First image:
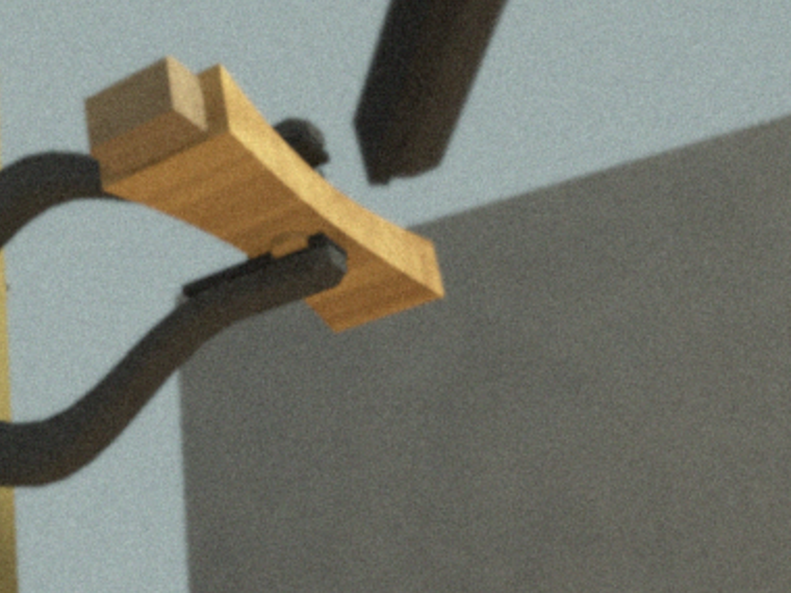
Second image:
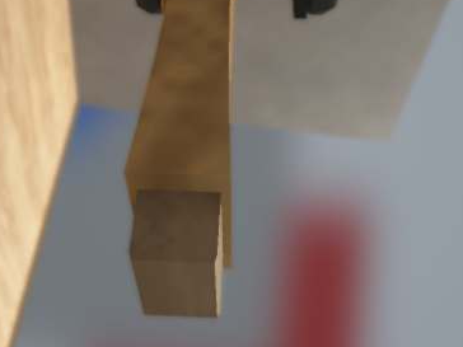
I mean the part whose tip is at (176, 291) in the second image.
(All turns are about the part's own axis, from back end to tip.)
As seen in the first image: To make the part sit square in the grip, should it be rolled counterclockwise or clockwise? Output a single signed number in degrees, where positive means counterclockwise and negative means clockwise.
0

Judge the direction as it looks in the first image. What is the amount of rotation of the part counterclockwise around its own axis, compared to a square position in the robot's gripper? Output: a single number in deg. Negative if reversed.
0
